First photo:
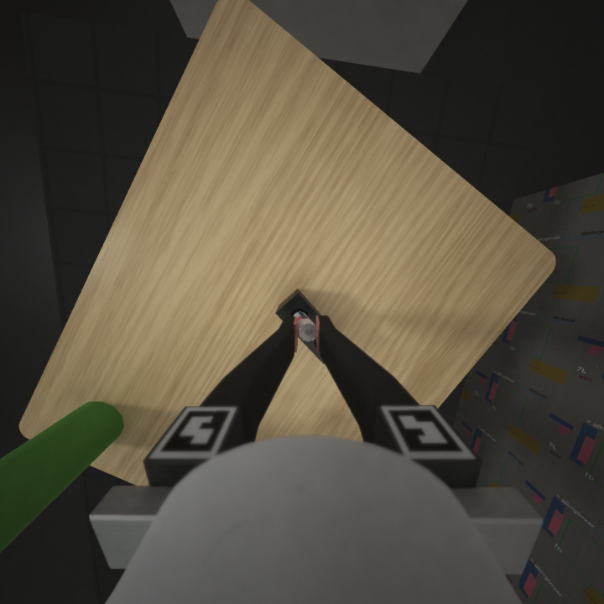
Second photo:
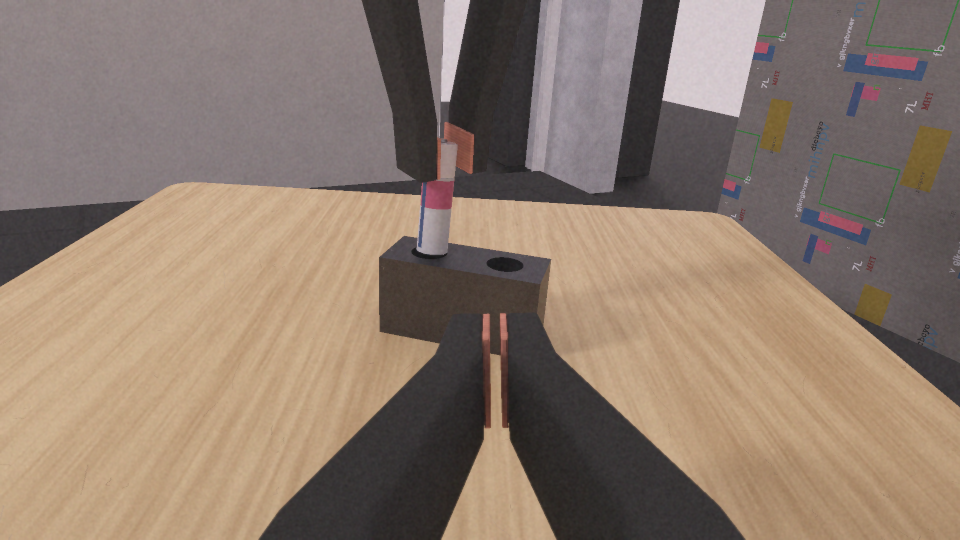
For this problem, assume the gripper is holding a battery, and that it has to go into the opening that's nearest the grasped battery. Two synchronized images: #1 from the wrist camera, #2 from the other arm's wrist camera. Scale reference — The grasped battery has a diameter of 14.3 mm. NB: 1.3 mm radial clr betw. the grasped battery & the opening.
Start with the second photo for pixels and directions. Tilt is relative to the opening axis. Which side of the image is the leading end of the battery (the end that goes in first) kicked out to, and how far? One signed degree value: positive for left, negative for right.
3°
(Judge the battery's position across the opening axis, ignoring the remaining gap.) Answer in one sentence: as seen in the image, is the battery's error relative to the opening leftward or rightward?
Its error is rightward.
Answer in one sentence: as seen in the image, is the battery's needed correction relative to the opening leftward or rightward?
Its needed correction is leftward.
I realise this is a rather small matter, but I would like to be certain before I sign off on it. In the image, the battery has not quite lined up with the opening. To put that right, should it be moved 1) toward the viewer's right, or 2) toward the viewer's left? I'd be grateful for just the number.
2
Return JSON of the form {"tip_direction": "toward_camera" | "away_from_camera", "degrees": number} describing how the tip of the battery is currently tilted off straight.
{"tip_direction": "toward_camera", "degrees": 7}
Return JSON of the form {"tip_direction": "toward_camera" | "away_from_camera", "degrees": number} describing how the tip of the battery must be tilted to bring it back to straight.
{"tip_direction": "away_from_camera", "degrees": 7}
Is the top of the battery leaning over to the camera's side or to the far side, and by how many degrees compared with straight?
To the far side, 7 degrees.
